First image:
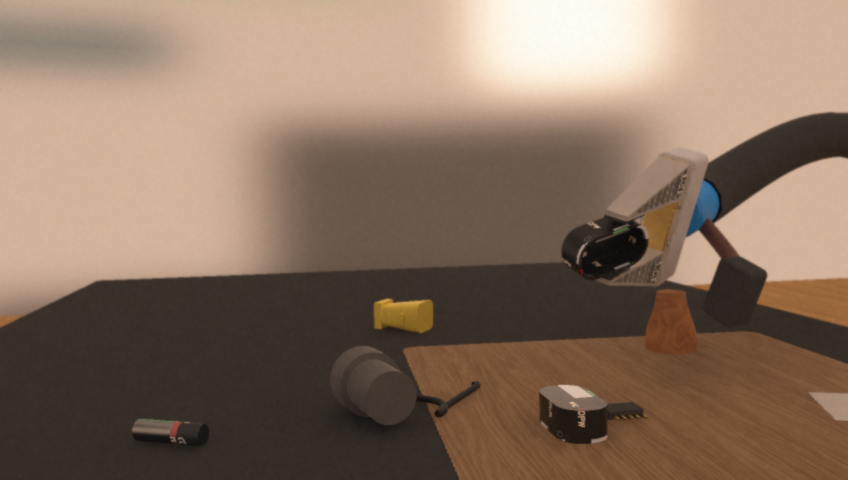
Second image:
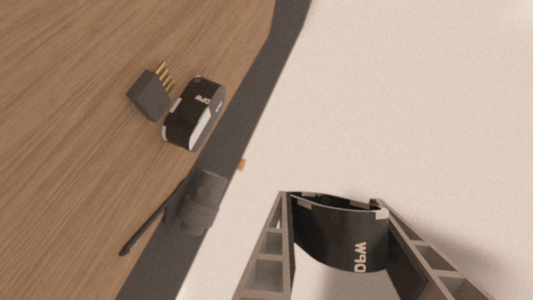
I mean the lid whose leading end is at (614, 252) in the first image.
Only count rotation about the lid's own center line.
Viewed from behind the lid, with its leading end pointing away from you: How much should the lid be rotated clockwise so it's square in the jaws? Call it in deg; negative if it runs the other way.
-20
